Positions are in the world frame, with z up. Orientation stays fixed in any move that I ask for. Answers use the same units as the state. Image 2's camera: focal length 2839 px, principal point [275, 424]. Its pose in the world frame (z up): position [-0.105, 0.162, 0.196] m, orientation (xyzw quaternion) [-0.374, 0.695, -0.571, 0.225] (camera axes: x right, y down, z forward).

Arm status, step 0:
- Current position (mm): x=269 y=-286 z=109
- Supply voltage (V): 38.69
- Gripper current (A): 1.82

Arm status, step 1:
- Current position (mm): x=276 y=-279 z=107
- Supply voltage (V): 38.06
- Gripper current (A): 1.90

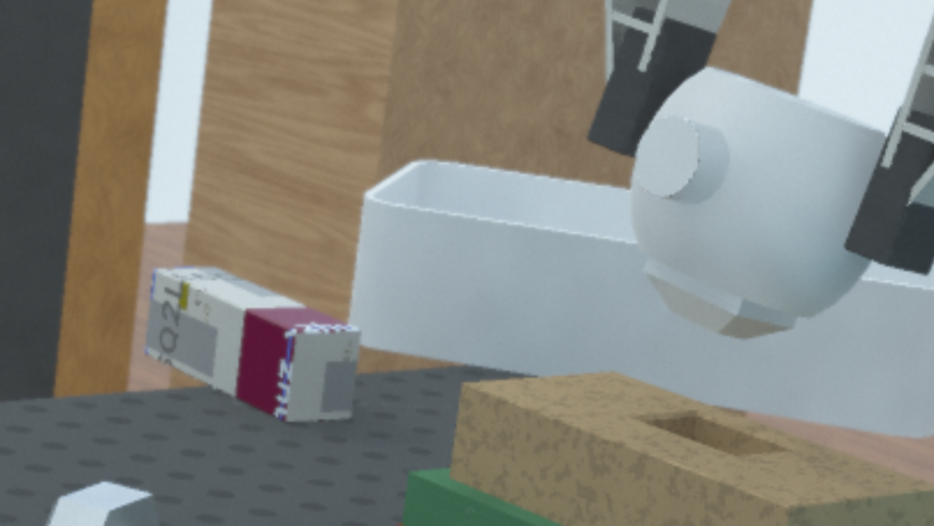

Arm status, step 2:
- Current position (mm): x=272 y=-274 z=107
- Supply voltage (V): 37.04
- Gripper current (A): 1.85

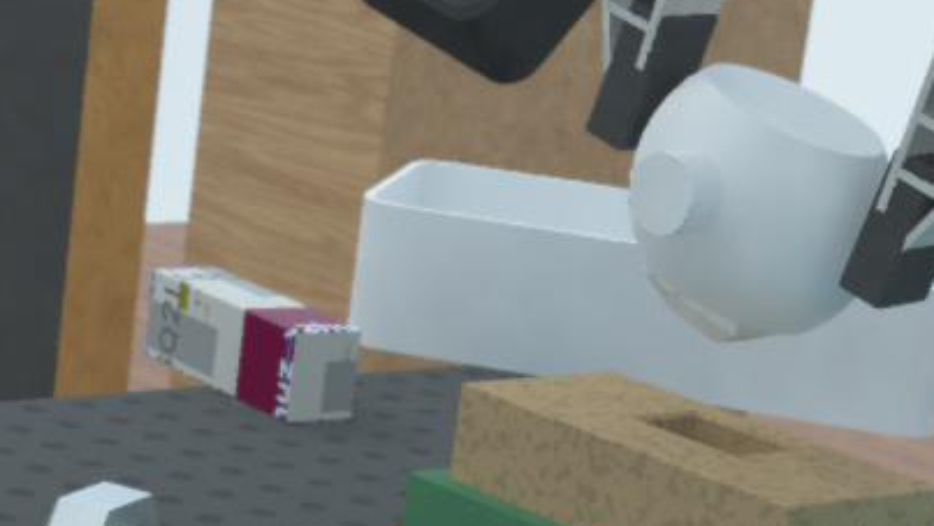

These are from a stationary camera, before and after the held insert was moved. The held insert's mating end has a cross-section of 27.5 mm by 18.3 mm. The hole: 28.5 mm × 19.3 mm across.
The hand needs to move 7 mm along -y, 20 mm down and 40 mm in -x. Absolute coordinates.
x=232 y=-281 z=87
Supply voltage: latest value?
37.04 V
